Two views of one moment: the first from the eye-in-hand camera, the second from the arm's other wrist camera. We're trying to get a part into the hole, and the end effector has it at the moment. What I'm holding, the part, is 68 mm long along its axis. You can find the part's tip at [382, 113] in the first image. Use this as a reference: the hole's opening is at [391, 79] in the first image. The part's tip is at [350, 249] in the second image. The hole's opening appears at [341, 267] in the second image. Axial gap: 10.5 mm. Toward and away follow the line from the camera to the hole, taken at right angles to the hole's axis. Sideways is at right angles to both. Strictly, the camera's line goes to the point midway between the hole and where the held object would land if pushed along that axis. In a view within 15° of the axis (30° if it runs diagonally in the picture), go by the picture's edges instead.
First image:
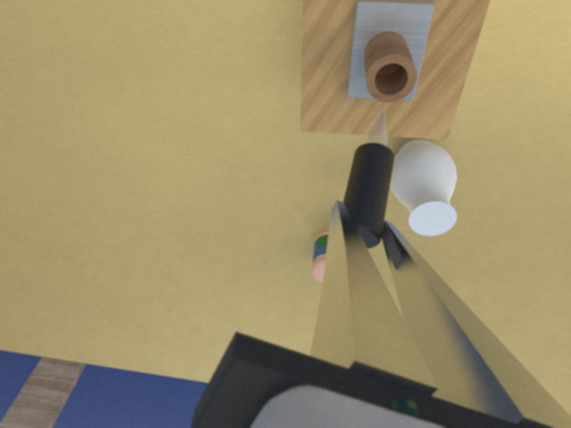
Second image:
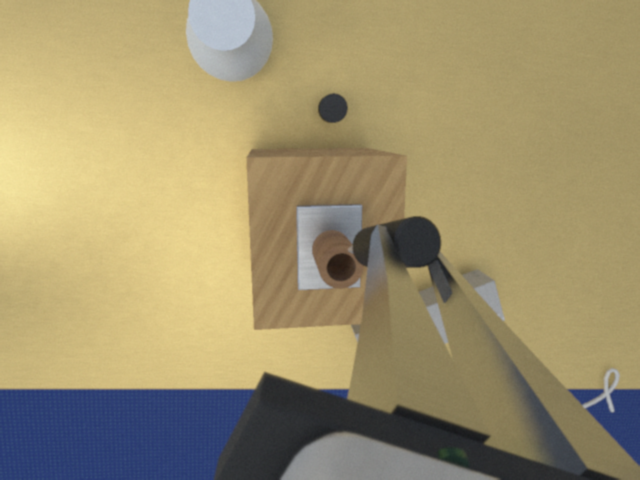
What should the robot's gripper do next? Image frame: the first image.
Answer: Swing the part's rear end 13.9° right and 14.0° to the near side, pivoting on its tip. Shift the part 6.3 mm right and 10.7 mm to the near side. Then push it straight in.

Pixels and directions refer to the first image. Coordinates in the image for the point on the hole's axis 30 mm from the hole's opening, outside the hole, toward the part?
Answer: [397, 108]

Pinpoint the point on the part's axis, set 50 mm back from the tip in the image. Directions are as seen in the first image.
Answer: [365, 200]

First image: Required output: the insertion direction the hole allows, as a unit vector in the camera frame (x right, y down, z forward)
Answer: [0.12, -0.65, 0.75]

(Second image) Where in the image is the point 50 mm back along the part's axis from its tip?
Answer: [395, 244]

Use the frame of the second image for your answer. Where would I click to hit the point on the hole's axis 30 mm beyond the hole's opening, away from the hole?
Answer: [352, 288]

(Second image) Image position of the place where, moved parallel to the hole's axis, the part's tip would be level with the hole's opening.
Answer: [346, 244]

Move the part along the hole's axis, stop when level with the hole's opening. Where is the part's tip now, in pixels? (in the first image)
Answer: [381, 103]
